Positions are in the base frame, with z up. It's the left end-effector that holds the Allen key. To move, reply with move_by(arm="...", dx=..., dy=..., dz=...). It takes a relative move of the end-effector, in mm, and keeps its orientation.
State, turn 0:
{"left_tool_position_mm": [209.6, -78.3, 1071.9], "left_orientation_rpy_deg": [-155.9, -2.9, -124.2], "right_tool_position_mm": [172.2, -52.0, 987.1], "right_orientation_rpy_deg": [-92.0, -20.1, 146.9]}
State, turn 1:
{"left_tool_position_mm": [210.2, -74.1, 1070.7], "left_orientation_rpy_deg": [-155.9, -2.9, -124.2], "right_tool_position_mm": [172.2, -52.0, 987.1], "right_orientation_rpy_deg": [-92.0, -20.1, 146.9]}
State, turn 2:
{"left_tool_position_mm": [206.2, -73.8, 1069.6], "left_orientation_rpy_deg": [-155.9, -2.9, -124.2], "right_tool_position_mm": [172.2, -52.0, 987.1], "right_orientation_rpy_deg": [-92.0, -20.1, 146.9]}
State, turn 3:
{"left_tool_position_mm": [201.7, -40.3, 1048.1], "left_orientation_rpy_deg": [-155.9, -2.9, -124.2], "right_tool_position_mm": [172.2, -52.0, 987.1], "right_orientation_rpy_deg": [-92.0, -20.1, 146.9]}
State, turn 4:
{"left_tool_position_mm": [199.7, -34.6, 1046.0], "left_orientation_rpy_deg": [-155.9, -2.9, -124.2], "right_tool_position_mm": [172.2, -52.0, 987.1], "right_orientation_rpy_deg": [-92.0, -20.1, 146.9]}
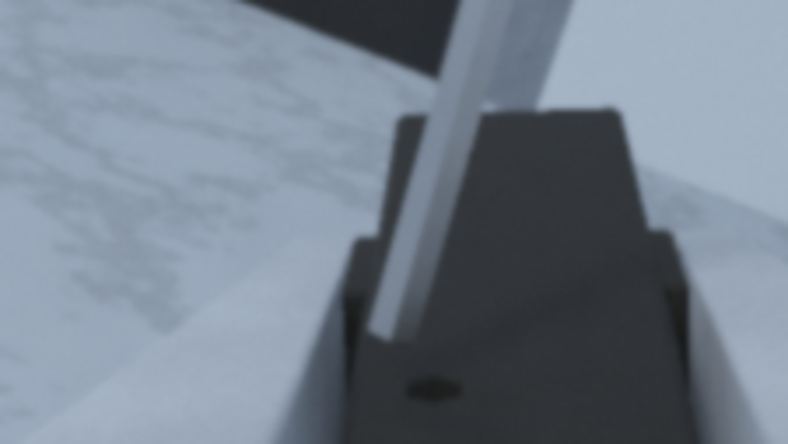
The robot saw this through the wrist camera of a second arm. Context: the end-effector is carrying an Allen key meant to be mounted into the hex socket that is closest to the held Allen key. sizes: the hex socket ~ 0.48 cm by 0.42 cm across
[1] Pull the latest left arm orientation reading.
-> [-155.9, -2.9, -124.2]

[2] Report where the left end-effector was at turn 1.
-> [210.2, -74.1, 1070.7]

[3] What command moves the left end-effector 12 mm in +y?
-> move_by(arm="left", dx=0.0, dy=12.0, dz=0.0)
